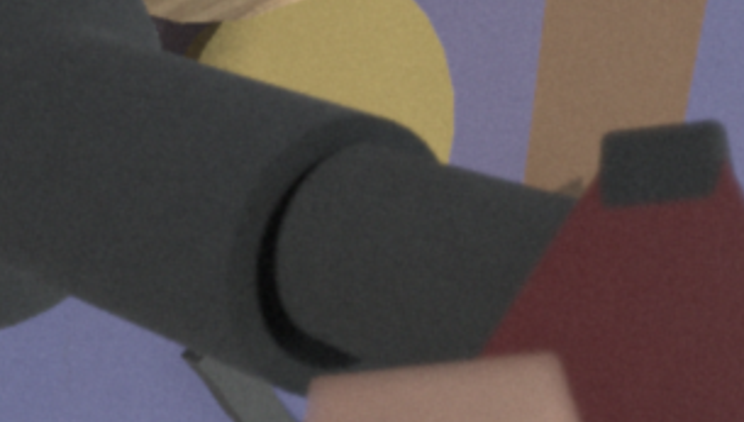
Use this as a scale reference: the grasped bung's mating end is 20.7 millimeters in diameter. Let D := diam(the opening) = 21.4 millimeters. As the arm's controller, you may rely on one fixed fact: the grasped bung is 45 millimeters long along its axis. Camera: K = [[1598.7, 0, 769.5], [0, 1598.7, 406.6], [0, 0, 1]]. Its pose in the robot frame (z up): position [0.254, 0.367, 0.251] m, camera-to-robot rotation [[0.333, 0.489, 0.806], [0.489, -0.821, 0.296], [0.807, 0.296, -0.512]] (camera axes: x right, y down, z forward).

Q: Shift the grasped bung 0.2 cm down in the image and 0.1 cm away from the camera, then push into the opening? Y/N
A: No. Tilt the grasped bung's tail end 6° towards the camera, pivoting on its tip. Then make that move, and slide it straight in.
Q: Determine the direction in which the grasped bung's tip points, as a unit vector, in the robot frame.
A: [-0.10, -0.03, -0.99]
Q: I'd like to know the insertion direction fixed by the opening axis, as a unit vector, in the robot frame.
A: [0.00, 0.00, -1.00]
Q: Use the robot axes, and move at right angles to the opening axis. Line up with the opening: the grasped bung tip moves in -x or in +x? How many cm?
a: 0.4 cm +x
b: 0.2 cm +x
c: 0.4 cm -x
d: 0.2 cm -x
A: b
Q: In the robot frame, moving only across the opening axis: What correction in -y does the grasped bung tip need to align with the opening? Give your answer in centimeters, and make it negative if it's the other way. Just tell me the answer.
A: +0.1
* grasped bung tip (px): (353, 242)
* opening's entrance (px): (349, 259)
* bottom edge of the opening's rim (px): (310, 367)
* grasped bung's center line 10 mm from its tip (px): (435, 273)
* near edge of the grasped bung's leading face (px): (285, 217)
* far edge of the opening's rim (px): (426, 287)
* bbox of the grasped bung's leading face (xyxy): [277, 144, 421, 338]
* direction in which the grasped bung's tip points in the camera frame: [-0.85, -0.31, 0.42]
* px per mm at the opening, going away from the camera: 8.1
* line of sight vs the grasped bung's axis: 49°
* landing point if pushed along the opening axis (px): (345, 240)
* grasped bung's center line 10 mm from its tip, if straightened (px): (428, 270)
